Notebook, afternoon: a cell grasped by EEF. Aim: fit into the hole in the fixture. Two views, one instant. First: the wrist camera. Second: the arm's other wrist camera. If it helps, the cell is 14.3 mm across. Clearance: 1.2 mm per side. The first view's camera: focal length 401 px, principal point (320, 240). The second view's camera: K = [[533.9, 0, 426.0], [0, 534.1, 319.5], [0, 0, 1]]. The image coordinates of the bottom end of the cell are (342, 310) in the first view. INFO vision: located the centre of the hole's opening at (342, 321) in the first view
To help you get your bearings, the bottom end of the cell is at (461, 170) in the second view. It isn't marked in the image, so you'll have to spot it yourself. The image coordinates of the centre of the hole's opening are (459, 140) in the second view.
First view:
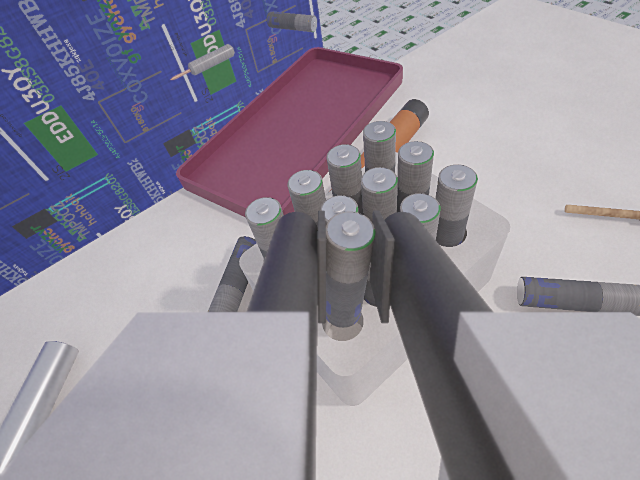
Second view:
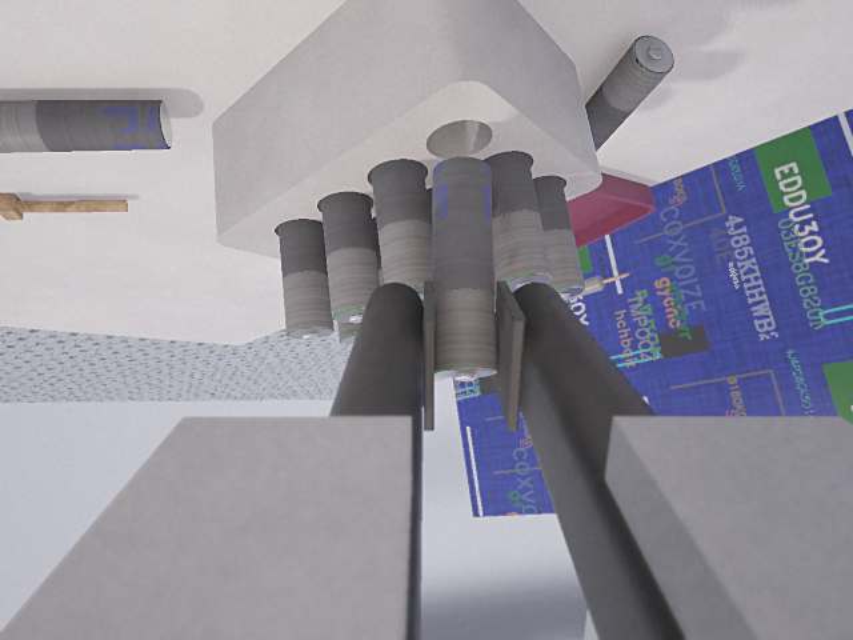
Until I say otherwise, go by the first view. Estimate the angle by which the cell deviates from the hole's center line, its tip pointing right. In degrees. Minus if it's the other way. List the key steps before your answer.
Tip at (342, 310)
50 mm back along its center line: (350, 229)
If it were straight, that would be at (326, 230)
The difference has a component of 23.4 px right
At about 3.53 px/mm, that's 23.4 / 3.53 = 6.6 mm
Its back end leans asin(6.6 / 50) = 8° that way, so its tip points left
Answer: -8

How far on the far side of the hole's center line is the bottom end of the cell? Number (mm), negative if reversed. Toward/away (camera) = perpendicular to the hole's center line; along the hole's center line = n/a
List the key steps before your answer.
The first view: tip at (342, 310), hole at (342, 321)
The second view: tip at (461, 170), hole at (459, 140)
Let g be the gap along the axis, d the offset away from the first view's camera, and s the offset to the right in the first view
s ≈ 0.7 mm
In the first view it looks 3.8 mm out along the axis: 0.43 g + 0.9 d = 3.8
In the second view it looks 7.0 mm out along the axis: 0.85 g + 0.52 d = 7.0
Solving: g = 8.0 mm, d = 0.4 mm
Answer: 0.4

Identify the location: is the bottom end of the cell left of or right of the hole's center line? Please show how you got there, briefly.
Tip at (342, 310), hole at (342, 321)
Gap along the axis ≈ 8.0 mm
Pushed straight in, it lands at (344, 319)
Its miss has a component of 1.7 px right
Scale that way ≈ 2.51 px/mm
Offset = 1.7 / 2.51 = 0.7 mm
Answer: Right
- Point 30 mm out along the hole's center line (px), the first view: (334, 282)
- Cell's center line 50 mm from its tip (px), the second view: (465, 373)
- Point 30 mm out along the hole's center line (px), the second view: (478, 253)
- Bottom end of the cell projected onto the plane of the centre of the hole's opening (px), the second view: (456, 142)
